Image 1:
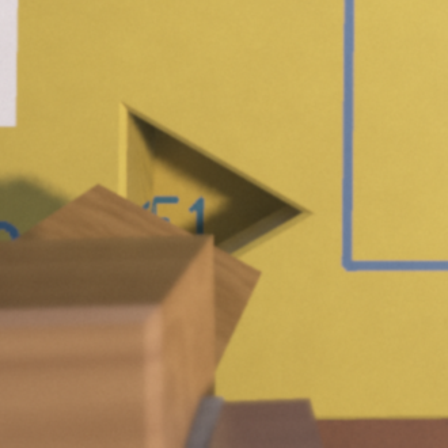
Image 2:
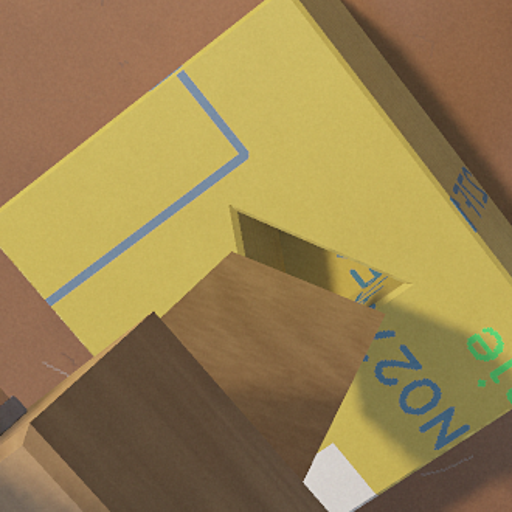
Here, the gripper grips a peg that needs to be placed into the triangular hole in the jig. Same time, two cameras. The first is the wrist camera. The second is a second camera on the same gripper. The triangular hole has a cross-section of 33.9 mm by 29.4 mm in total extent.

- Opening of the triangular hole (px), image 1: (184, 213)
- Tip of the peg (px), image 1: (153, 275)
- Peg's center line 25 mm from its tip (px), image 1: (109, 328)
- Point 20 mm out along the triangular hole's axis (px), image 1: (156, 241)
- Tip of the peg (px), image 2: (293, 323)
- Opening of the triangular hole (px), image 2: (301, 293)
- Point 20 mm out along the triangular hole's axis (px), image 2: (268, 338)
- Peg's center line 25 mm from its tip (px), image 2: (243, 393)
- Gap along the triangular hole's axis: 19.8 mm
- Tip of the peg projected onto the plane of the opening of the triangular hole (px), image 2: (322, 280)
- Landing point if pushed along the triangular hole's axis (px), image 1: (181, 244)
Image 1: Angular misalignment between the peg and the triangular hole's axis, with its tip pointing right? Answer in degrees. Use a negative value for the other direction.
-1
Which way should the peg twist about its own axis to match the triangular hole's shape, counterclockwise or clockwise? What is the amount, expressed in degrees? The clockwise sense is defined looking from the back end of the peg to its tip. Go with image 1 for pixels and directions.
2° clockwise
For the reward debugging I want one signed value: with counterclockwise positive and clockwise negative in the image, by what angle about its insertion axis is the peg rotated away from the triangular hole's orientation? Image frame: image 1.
2°
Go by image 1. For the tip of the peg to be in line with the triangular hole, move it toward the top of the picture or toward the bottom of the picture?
Up
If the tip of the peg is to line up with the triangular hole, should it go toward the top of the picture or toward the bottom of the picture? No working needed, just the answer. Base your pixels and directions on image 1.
Up
